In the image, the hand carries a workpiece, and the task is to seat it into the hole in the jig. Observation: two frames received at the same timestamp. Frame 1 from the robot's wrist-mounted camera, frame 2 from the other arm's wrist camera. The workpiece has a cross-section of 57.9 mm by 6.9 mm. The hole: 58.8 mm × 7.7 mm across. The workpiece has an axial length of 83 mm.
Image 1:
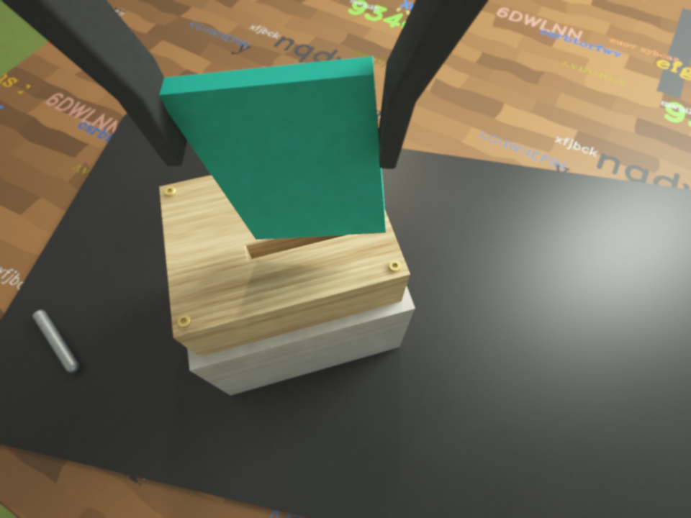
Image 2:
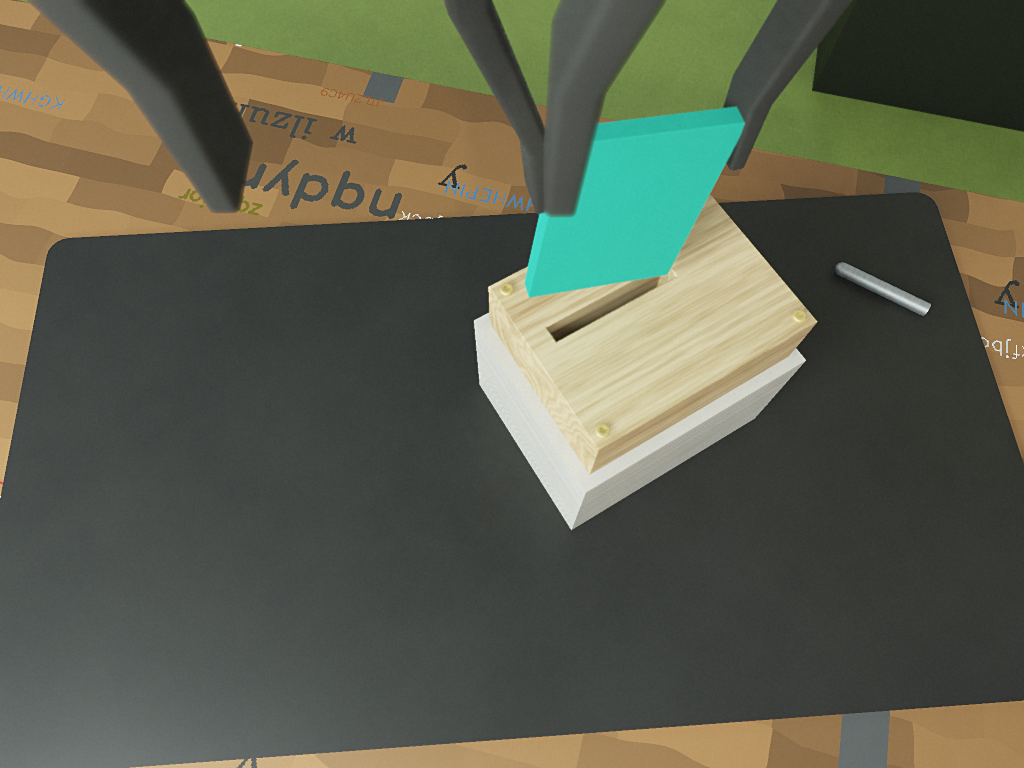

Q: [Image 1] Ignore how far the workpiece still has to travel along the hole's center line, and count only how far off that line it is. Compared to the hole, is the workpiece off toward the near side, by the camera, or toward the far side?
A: Toward the near side, 5.3 mm.
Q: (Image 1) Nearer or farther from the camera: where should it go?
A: farther
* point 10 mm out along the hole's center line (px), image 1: [305, 226]
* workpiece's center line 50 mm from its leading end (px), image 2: [627, 196]
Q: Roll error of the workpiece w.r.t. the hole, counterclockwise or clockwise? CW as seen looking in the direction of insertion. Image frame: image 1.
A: clockwise
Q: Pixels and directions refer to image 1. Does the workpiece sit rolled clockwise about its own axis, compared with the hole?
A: yes
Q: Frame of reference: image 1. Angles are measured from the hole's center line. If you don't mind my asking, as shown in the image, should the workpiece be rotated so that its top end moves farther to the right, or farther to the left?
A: Its top end should move 7° farther to the right.
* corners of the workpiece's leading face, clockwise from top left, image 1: [257, 226], [385, 219], [385, 233], [255, 240]
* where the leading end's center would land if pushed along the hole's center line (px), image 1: [321, 244]
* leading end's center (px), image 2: [596, 279]
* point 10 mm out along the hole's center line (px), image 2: [615, 288]
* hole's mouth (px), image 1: [307, 237]
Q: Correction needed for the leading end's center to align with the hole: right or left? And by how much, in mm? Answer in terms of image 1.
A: left, 6.0 mm
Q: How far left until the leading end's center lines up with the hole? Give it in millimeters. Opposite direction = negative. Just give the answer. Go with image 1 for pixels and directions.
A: 6.0
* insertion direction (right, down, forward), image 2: [-0.01, 0.38, 0.92]
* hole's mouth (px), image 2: [612, 301]
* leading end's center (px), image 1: [319, 229]
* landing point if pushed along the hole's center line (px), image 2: [593, 296]
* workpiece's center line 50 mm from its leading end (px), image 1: [292, 156]
